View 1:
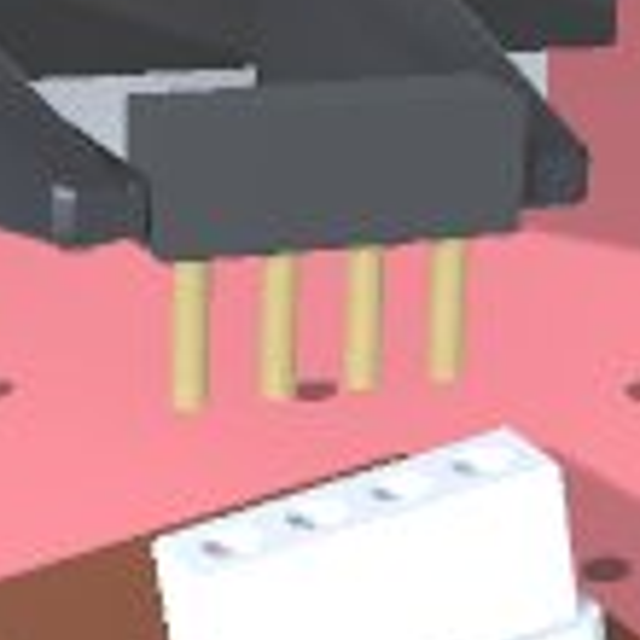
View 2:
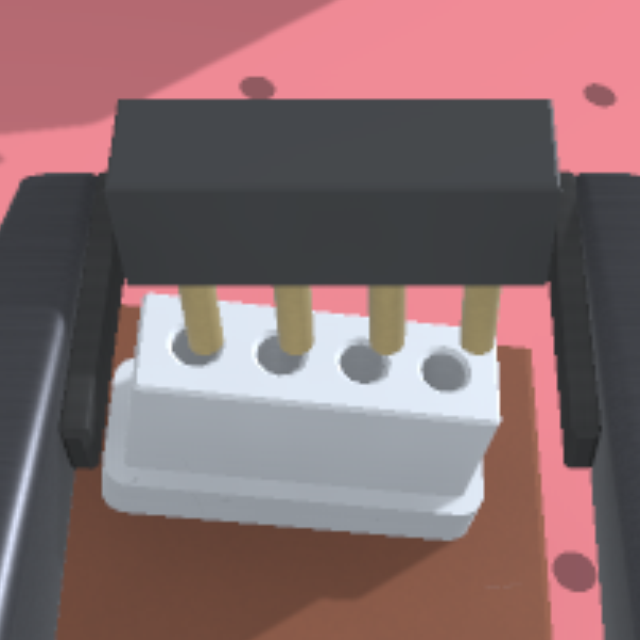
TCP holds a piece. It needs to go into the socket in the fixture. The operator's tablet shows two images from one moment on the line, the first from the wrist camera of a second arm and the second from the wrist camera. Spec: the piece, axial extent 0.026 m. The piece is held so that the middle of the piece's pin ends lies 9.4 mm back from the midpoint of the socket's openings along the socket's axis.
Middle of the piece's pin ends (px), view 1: (319, 389)
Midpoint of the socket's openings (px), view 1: (358, 500)
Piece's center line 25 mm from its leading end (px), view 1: (328, 110)
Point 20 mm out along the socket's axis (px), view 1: (325, 289)
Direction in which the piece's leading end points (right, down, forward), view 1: [-0.06, 0.95, 0.31]
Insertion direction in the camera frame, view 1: [0.11, 0.92, 0.39]
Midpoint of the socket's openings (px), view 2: (321, 357)
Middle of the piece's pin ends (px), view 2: (341, 340)
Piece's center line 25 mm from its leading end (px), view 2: (334, 153)
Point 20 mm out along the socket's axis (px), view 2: (358, 229)
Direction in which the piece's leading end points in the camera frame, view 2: [0.00, 0.61, 0.79]
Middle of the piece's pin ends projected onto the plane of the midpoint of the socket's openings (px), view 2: (325, 395)
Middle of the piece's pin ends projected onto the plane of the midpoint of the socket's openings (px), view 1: (334, 486)
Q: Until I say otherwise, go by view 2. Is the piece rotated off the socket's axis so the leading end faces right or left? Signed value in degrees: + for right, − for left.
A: 11
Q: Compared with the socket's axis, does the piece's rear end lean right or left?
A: Left
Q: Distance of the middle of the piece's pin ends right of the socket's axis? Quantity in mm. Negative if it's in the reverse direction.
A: 1
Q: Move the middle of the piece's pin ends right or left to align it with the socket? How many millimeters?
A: Left, 1 mm
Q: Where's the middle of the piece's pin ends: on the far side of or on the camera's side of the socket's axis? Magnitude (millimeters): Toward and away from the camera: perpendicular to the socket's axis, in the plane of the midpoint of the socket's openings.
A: Camera's side, 4 mm
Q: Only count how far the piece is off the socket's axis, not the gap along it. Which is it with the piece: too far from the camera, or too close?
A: Too close to the camera, 4 mm.
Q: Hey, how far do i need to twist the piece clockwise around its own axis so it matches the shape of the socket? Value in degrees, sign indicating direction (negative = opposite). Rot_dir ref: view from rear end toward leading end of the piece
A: 0
